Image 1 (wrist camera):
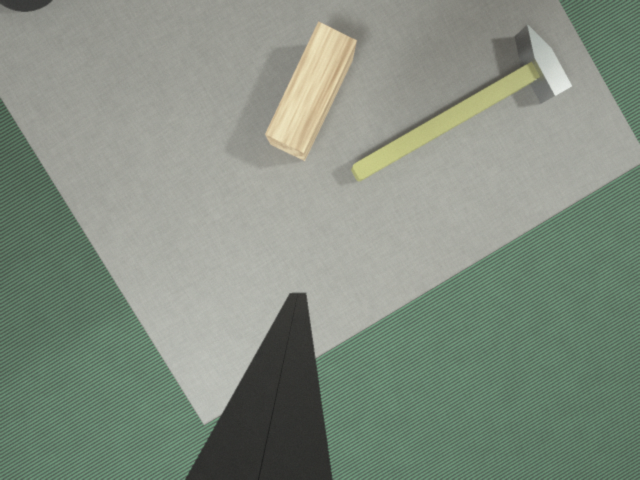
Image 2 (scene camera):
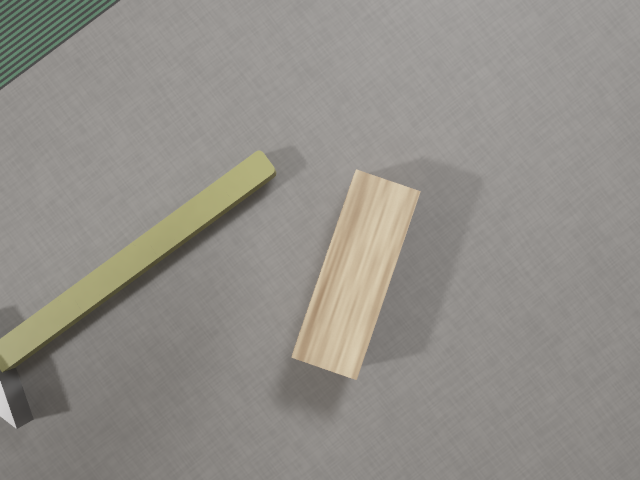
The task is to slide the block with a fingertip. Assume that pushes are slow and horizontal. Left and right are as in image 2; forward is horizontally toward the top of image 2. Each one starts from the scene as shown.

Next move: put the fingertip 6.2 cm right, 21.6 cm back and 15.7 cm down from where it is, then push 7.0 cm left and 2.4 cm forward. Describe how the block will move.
It slides, and turns clockwise by about 40° (seen from above).

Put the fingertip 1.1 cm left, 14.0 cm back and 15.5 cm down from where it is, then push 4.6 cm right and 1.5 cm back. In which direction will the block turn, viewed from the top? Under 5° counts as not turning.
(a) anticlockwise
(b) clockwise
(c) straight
b

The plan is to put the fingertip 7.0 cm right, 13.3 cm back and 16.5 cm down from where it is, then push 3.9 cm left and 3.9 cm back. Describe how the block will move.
It slides, and turns counterclockwise by about 20° (seen from above).

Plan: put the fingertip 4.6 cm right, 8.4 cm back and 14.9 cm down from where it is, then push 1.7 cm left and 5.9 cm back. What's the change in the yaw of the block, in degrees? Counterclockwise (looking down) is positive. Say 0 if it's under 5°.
0

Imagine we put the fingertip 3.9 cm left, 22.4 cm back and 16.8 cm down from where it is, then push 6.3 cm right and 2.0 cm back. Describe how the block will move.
It slides, and turns counterclockwise by about 35° (seen from above).

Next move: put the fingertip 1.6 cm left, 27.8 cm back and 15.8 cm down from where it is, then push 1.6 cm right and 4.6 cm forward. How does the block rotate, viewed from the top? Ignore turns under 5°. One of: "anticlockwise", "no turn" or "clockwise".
no turn

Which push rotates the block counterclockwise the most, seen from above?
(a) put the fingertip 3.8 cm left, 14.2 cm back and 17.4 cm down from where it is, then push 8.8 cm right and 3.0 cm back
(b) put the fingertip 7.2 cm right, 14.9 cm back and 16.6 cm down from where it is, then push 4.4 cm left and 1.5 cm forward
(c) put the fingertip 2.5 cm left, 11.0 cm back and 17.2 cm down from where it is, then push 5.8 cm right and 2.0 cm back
(b)

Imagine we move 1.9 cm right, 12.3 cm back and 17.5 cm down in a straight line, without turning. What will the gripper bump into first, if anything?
The block

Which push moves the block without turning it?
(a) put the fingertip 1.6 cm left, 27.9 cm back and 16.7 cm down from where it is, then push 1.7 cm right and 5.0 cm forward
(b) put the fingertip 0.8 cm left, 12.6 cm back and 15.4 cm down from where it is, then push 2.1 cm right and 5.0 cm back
(a)
